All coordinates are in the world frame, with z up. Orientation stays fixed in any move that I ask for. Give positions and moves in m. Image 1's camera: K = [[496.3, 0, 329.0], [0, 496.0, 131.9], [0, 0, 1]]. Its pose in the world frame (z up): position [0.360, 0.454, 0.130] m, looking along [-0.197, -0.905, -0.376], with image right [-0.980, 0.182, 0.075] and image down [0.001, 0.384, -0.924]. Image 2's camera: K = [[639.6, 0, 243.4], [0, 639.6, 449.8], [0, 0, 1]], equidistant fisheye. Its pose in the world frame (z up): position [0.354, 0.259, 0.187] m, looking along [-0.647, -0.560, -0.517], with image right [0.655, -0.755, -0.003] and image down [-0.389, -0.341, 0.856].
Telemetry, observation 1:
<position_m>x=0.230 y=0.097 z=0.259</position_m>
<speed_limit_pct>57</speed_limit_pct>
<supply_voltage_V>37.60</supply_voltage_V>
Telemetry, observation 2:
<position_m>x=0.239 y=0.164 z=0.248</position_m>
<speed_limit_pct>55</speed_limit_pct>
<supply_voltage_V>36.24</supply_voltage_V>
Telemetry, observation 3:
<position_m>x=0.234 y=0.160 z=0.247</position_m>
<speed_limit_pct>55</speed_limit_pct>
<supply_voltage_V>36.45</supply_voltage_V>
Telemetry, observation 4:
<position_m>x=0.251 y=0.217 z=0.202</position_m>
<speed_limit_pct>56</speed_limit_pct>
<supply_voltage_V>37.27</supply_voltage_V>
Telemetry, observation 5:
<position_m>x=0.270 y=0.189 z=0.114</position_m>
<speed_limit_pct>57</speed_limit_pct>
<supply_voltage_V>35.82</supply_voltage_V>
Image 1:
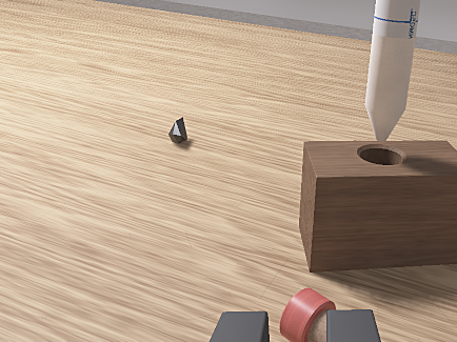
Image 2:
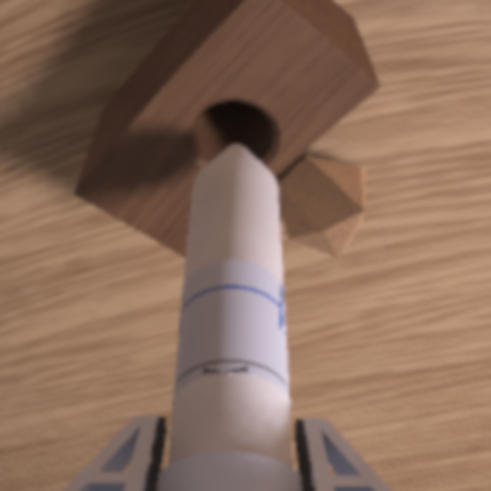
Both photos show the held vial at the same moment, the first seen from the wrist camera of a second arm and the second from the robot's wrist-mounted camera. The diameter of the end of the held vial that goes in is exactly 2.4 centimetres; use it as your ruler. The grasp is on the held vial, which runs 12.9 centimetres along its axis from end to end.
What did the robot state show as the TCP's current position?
x=0.270 y=0.189 z=0.114
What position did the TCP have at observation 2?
x=0.239 y=0.164 z=0.248
